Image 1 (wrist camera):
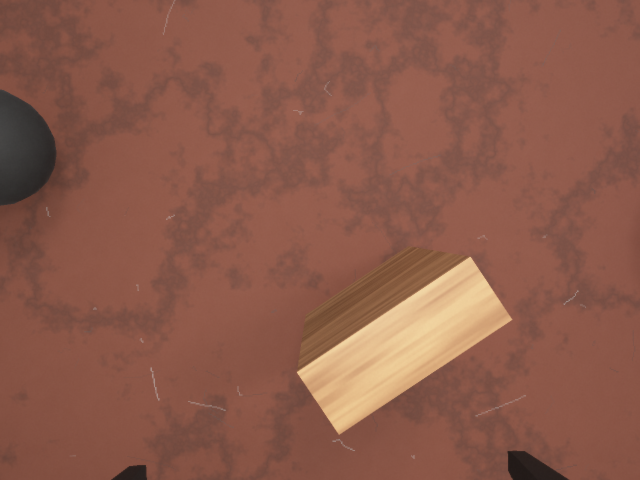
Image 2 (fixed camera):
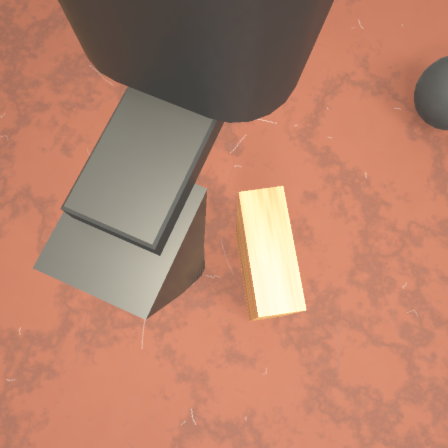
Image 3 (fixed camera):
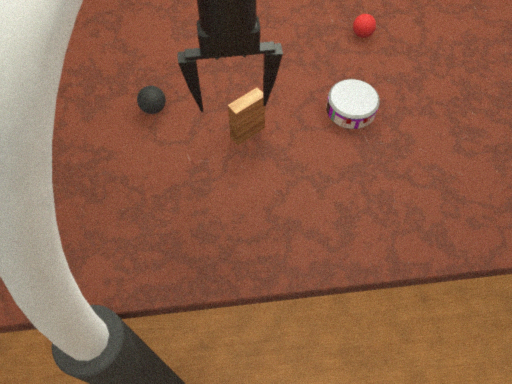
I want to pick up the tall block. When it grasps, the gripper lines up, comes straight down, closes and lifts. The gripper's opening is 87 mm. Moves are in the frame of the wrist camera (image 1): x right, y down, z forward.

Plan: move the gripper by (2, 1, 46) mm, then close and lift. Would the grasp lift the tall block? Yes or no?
No

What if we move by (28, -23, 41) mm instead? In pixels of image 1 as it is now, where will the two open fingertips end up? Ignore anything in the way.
(278, 339) and (538, 329)

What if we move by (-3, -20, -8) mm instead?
(118, 404) and (507, 389)

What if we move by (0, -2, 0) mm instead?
(146, 465) and (507, 451)

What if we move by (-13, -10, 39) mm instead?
(153, 380) and (417, 370)
